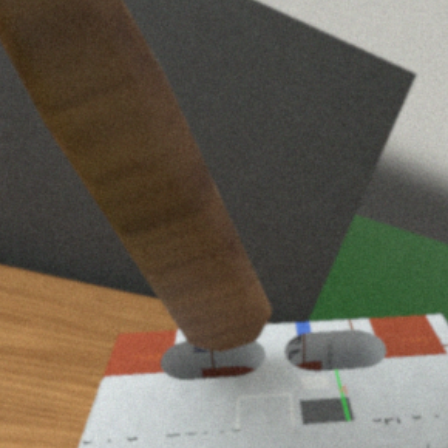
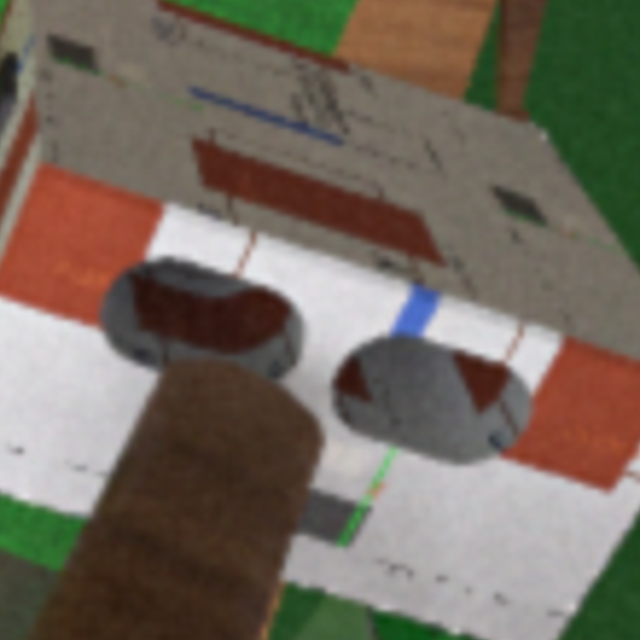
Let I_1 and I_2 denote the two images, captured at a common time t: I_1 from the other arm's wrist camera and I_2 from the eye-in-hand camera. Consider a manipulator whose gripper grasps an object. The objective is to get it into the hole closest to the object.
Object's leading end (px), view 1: [236, 337]
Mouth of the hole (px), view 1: [213, 357]
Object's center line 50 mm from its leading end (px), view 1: [72, 40]
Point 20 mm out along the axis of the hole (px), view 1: [202, 262]
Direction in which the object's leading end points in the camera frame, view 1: [0.29, 0.72, 0.63]
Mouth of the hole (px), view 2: [203, 326]
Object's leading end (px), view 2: [248, 394]
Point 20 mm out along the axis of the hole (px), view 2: [227, 443]
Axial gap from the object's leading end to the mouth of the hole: 5.9 mm
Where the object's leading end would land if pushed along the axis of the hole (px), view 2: [240, 361]
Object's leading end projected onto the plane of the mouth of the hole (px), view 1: [238, 363]
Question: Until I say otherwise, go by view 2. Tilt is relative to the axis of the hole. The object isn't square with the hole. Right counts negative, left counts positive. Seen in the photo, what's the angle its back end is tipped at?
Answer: 18°
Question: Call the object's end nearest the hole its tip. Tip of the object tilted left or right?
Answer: Right
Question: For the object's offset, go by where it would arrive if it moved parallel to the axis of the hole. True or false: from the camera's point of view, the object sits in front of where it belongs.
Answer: False
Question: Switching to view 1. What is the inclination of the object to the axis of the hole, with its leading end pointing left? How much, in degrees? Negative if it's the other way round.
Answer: -18
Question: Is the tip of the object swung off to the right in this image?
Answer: Yes.
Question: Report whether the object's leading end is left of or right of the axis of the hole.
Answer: Right
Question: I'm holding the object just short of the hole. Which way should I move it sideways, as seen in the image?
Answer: Left.
